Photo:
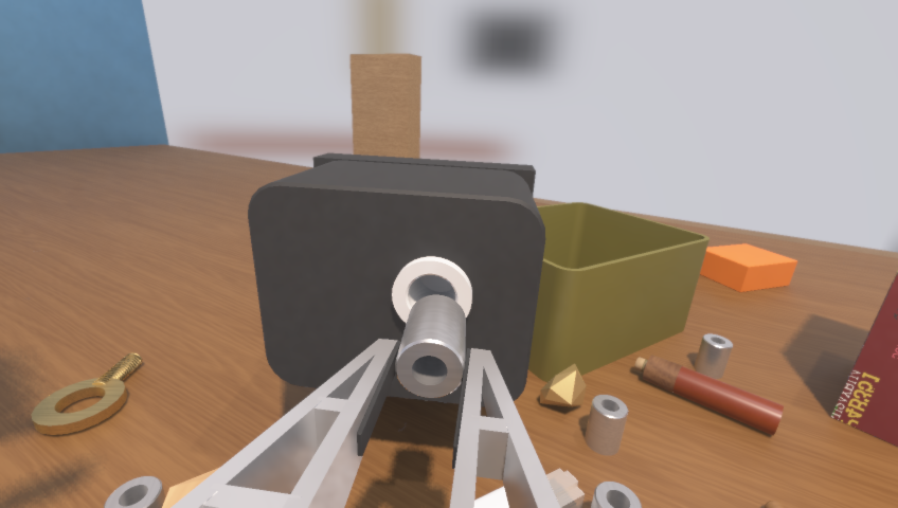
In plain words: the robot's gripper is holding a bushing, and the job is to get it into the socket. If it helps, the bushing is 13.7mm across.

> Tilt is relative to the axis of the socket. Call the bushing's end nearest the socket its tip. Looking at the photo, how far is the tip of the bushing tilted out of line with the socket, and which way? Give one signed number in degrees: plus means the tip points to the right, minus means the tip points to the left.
-3°
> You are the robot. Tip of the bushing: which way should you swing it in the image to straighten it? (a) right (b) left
a
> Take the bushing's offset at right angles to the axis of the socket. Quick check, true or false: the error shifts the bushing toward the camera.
True
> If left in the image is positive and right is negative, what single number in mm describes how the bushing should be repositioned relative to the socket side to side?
+3.1 mm
